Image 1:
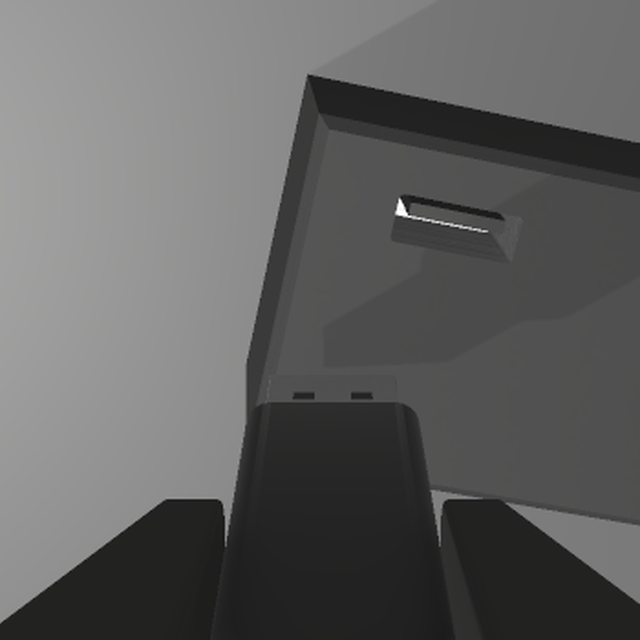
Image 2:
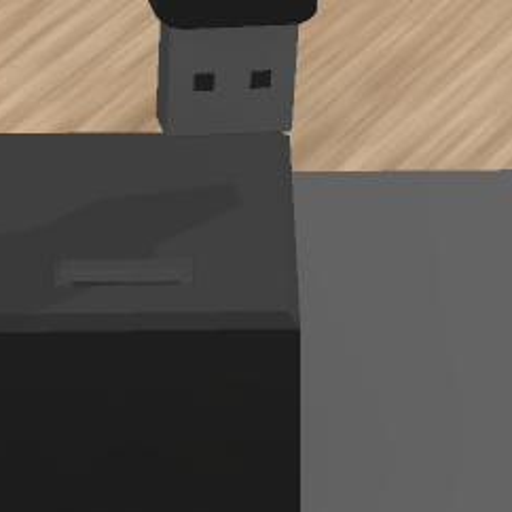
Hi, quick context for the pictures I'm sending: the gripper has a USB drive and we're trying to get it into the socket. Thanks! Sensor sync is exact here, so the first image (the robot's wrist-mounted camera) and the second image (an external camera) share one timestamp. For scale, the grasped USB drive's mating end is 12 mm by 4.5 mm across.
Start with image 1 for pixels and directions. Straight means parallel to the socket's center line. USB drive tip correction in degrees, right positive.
-3
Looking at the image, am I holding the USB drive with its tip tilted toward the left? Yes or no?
No
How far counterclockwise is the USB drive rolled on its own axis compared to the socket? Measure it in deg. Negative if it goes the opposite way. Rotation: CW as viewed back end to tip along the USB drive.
12
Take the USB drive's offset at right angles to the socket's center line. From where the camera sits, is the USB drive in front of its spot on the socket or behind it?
behind
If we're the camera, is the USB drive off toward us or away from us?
away from us
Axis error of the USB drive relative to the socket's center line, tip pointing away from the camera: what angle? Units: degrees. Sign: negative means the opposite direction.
2
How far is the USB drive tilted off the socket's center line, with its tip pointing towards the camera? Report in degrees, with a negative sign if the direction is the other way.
-2
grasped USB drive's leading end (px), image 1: [332, 395]
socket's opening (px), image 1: [456, 229]
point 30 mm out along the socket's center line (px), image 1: [517, 330]
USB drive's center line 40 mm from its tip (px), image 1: [332, 619]
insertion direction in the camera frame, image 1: [-0.06, -0.26, 0.96]
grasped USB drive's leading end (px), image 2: [223, 124]
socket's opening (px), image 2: [125, 272]
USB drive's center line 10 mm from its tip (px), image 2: [229, 27]
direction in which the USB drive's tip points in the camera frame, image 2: [-0.09, 0.84, 0.54]
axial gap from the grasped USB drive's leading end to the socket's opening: 5.8 mm
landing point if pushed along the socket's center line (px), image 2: [224, 180]
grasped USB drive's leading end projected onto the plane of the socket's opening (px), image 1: [329, 373]
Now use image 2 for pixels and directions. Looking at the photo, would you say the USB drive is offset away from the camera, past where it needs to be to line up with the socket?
Yes
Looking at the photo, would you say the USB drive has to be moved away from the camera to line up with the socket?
No
